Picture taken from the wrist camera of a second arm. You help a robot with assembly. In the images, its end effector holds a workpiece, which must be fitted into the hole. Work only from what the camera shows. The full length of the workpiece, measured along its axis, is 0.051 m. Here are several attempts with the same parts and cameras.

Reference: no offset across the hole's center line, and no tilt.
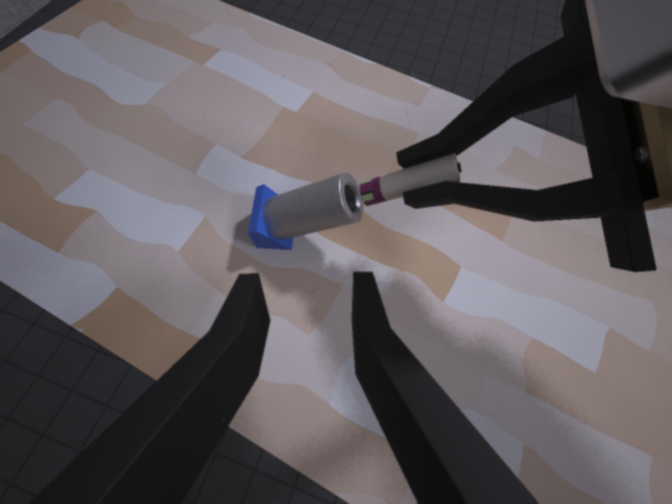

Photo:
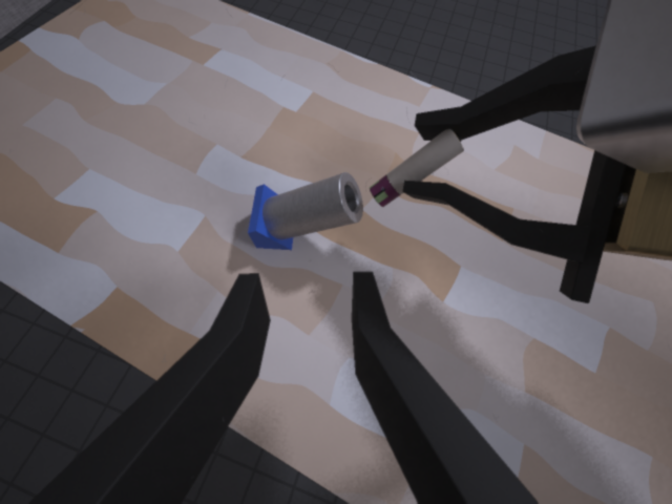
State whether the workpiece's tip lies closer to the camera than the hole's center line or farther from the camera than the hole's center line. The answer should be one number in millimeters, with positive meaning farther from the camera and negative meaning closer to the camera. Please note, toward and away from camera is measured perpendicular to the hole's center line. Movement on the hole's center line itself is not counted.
4.6

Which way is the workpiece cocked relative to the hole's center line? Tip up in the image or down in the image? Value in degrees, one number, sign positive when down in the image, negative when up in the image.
21

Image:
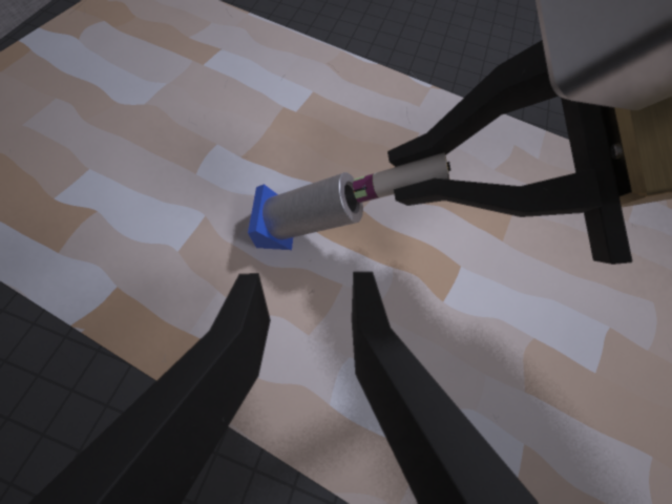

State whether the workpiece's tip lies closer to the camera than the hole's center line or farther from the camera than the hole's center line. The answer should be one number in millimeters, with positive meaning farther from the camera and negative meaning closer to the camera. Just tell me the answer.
2.1

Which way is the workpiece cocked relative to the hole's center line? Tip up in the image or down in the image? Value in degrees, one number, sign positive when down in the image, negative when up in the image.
-1
